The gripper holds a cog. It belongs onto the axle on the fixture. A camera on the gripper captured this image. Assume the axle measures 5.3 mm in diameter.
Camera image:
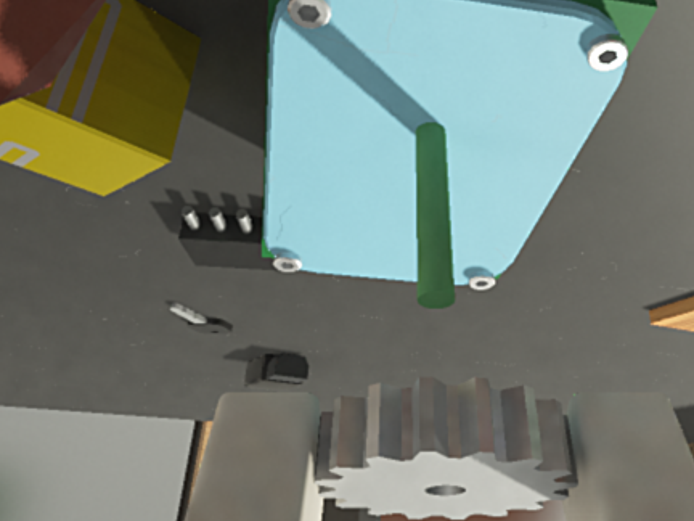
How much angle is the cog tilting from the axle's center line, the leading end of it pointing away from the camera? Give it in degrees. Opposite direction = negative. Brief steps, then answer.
Leading end at (442, 423)
10 mm back along its center line: (445, 503)
If it were straight, that would be at (445, 503)
The difference has a component of 0.1 px nearer to the camera
At about 1.77 px/mm, that's 0.1 / 1.77 = 0.1 mm
Its rear end leans asin(0.1 / 10) = 1° that way, so its leading end points further from the camera
Answer: 1
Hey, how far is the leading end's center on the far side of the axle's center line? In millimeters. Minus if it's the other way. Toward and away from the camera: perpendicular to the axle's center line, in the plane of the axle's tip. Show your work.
Leading end at (442, 423), axle at (436, 300)
Gap along the axis ≈ 12.1 mm
Pushed straight on, it lands at (439, 341)
Its miss has a component of 41.4 px further from the camera
Scale that way ≈ 3.04 px/mm
Offset = 41.4 / 3.04 = 13.6 mm
Answer: 13.6
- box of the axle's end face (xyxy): [417, 291, 455, 309]
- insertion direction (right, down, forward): [0.00, -0.75, 0.66]
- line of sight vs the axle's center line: 63°
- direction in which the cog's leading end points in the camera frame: [0.00, -0.74, 0.67]
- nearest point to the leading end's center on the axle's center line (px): (439, 388)
